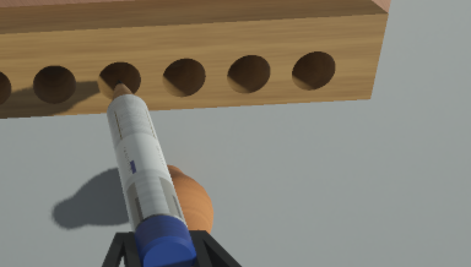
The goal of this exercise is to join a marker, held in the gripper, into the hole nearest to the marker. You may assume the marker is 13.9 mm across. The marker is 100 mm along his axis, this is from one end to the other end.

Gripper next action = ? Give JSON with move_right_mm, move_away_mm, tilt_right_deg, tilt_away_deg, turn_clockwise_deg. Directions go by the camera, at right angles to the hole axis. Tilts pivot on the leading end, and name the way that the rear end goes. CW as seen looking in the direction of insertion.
{"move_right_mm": 0.3, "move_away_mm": 0.1, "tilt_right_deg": 0, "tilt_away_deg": 2, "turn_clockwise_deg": 0}
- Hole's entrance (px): x=119, y=81
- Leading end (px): x=118, y=81
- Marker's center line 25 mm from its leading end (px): x=127, y=113
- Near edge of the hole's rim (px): x=114, y=62
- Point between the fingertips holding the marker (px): x=159, y=238
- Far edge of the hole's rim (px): x=123, y=99
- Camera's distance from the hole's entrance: 25.2 cm
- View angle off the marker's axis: 27°
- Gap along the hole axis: 0.02 cm
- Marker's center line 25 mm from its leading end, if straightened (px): x=127, y=114
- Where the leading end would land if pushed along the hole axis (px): x=118, y=81
